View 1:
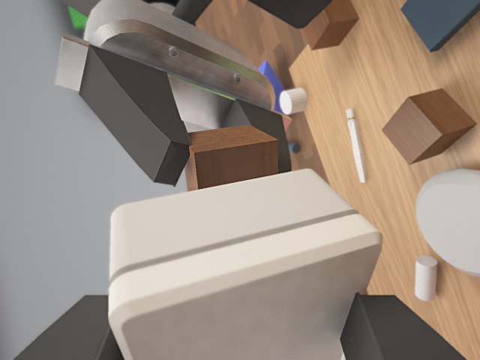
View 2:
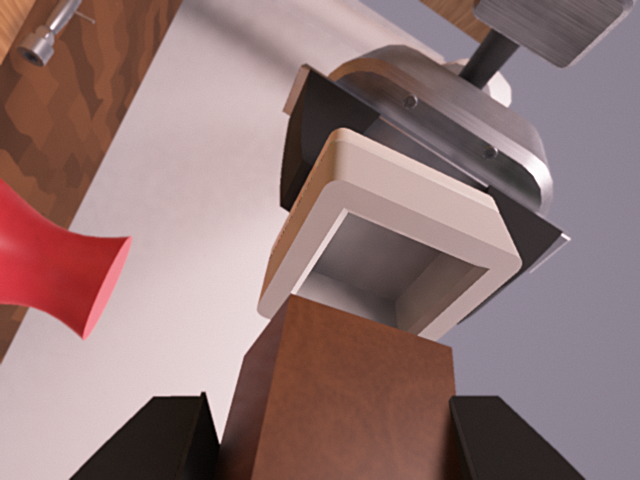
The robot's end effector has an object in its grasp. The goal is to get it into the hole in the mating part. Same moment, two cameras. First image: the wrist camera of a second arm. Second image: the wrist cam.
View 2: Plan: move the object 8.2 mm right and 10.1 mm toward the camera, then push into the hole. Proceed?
Not yet. That move goes the wrong way. Swing the object's rear end 4.3° right and 9.5° toward the camera, pivoting on its leading end. Move the object 8.2 mm right and 10.1 mm away from the camera. Then slide it straight in.

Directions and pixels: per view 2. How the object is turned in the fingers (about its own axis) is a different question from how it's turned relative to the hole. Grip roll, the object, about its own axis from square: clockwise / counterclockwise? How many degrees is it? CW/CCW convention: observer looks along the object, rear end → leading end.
23.7° clockwise
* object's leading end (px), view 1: (240, 186)
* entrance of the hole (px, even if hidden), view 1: (226, 259)
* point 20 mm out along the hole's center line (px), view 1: (207, 213)
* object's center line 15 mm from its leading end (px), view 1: (226, 171)
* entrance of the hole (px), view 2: (377, 290)
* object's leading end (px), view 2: (337, 351)
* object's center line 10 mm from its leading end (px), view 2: (330, 410)
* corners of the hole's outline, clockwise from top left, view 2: (348, 217), (477, 271), (399, 344), (289, 306)
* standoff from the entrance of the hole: 23.6 mm
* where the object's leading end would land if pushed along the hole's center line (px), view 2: (341, 259)
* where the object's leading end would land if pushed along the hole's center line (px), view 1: (270, 234)
